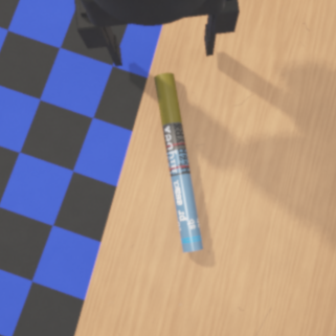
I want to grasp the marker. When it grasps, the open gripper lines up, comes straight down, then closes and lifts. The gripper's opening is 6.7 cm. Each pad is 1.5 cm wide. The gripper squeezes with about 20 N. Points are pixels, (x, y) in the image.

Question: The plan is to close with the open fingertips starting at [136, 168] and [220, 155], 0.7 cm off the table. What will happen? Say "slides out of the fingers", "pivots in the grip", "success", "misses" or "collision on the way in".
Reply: success
